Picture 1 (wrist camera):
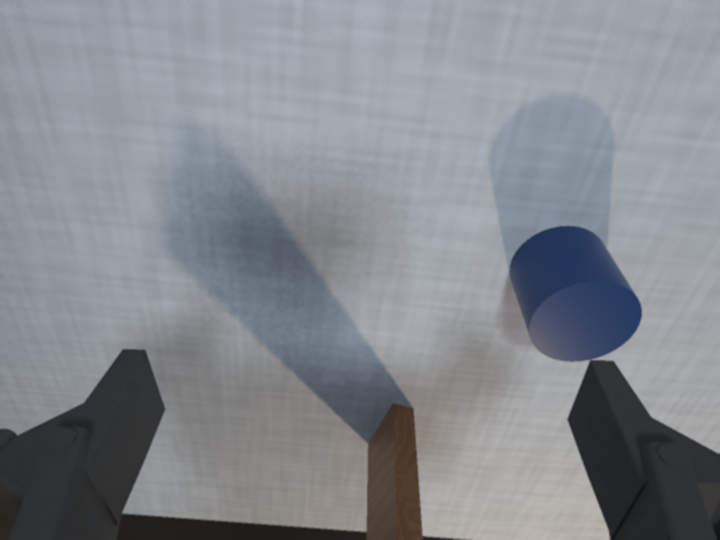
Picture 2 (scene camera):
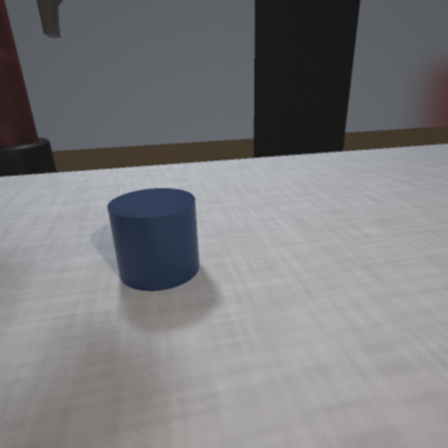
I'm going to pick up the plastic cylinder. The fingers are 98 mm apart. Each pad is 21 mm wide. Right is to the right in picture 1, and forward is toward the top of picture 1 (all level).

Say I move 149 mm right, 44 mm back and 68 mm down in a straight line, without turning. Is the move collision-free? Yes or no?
Yes
